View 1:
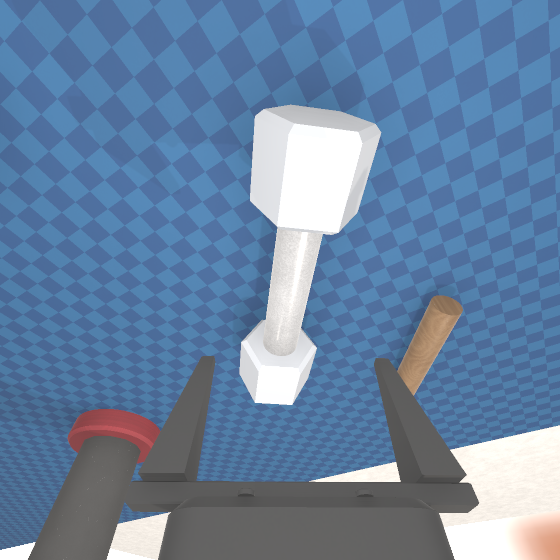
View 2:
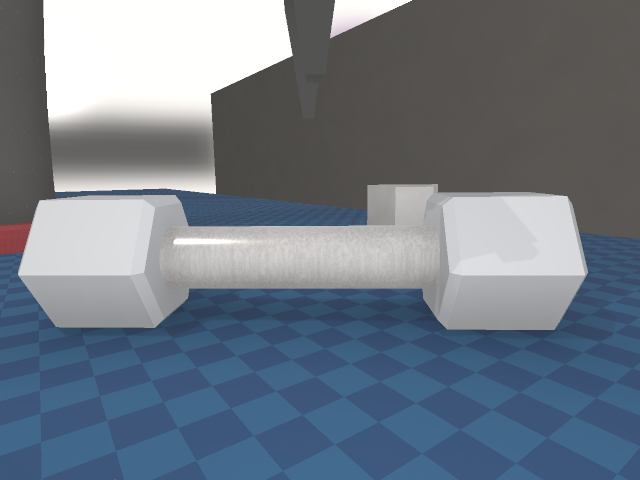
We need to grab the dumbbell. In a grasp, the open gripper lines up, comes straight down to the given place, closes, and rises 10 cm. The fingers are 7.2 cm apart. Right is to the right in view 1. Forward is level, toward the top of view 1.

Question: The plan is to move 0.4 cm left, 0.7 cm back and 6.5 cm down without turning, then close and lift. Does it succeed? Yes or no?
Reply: Yes

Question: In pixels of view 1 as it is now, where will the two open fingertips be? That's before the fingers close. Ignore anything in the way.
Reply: (227, 280) and (341, 282)
